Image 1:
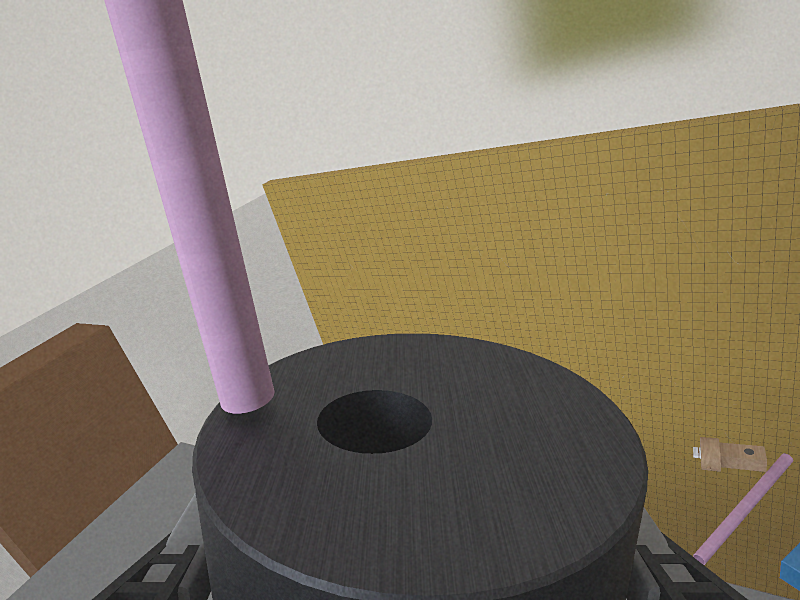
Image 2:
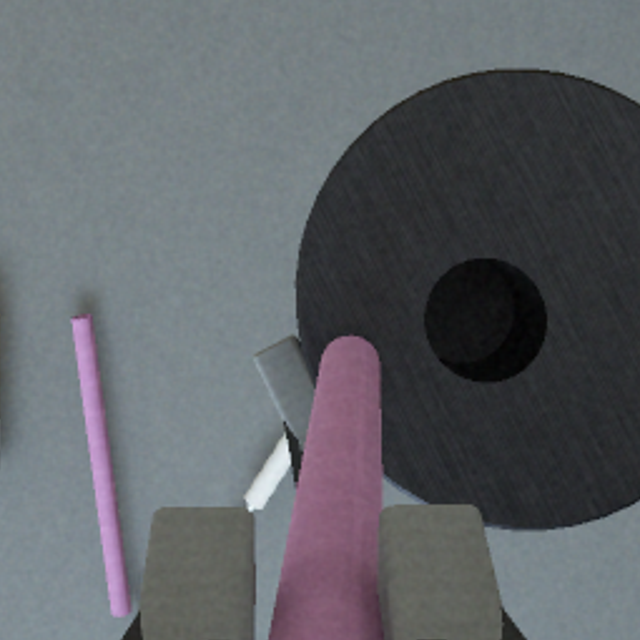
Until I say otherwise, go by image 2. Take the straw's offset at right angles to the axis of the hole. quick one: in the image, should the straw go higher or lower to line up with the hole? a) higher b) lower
a
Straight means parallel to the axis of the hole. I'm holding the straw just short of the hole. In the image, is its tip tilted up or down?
Up
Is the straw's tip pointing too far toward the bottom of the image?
No
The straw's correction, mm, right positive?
19.4 mm
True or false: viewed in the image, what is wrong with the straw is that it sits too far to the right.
False
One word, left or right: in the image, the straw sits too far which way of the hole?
left
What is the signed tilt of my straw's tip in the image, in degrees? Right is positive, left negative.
3°
